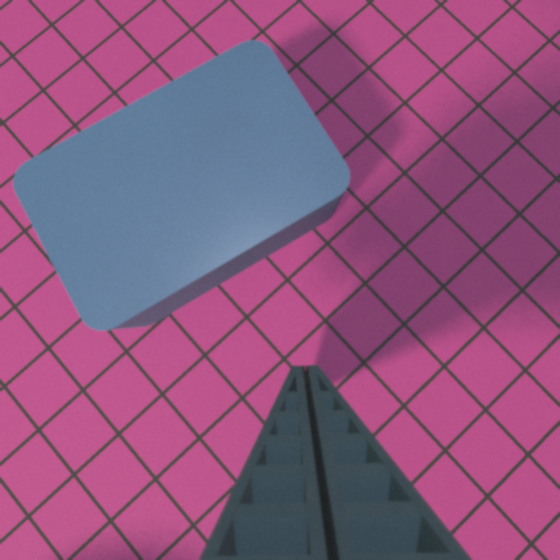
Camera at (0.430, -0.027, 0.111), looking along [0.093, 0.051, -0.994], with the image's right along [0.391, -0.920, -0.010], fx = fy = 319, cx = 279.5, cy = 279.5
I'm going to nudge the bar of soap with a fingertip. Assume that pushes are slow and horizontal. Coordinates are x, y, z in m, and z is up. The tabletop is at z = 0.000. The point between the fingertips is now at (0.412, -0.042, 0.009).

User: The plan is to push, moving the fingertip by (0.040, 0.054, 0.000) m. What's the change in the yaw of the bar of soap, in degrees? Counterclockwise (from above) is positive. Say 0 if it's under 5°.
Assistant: 0

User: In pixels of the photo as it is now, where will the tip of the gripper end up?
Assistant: (199, 207)

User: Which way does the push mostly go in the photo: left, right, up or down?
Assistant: up
